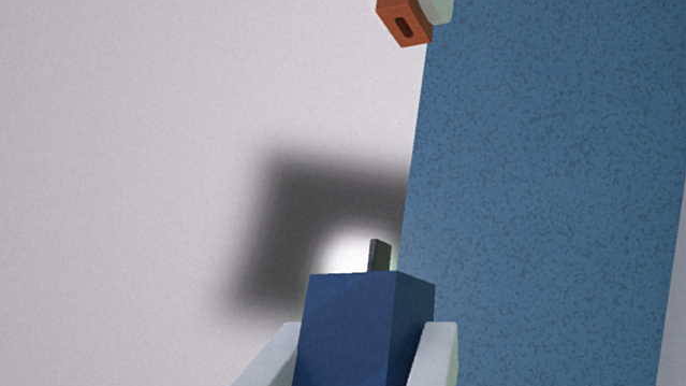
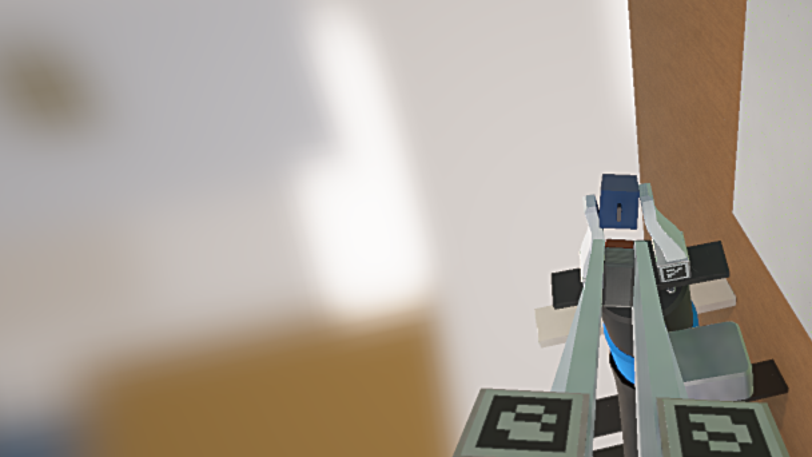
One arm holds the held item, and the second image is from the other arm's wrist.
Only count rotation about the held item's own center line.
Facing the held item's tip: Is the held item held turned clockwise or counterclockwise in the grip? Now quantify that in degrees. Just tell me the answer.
Clockwise, 15°
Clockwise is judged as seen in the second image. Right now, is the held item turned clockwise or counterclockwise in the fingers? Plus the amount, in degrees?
Clockwise, 15°
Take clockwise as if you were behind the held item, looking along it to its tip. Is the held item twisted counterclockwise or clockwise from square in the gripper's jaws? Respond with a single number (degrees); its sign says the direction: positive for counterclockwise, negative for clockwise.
15
